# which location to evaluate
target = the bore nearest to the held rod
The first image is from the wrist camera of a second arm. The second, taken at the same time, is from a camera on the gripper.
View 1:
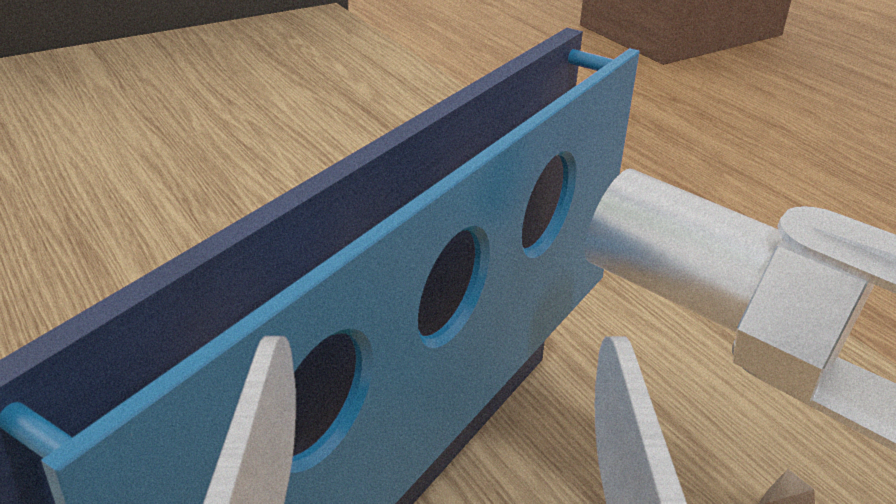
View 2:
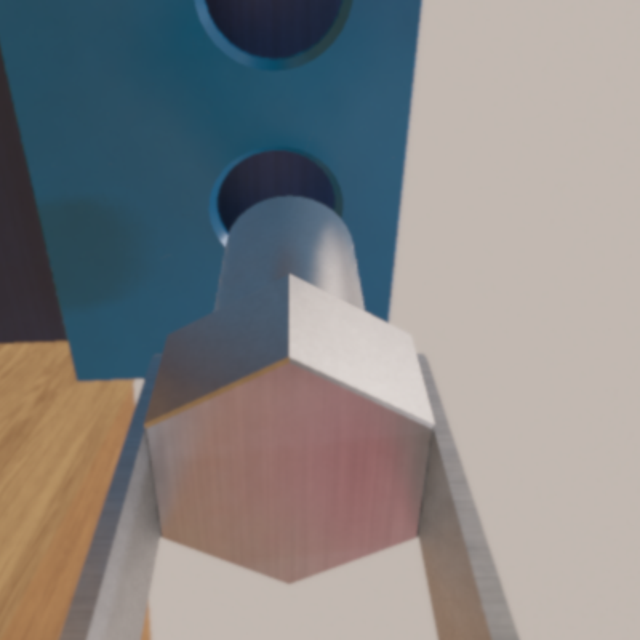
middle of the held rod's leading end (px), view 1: (611, 216)
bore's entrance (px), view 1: (550, 205)
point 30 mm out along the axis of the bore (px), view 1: (641, 237)
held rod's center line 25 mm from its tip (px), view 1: (689, 251)
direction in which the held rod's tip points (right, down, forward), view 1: [-0.79, -0.41, 0.45]
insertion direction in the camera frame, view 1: [-0.83, -0.33, 0.45]
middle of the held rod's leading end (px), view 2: (289, 255)
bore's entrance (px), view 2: (276, 209)
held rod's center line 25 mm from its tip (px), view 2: (289, 314)
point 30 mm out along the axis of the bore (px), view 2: (283, 273)
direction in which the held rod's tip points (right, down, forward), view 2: [0.00, -0.51, 0.86]
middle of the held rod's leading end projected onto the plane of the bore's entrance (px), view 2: (284, 217)
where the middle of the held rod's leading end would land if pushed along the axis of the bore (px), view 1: (554, 196)
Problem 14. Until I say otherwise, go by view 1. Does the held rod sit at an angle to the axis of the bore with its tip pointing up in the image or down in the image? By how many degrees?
5° up
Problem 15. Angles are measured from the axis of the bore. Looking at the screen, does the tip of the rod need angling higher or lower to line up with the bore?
Lower
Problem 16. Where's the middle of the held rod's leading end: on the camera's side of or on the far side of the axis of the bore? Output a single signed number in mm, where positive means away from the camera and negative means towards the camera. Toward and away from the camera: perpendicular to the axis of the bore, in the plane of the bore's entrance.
1
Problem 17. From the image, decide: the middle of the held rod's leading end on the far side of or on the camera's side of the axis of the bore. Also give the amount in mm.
1 mm to the far side
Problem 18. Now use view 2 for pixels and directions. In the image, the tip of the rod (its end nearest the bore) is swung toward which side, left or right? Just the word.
right
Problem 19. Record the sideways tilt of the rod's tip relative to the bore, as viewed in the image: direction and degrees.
Right, 3°
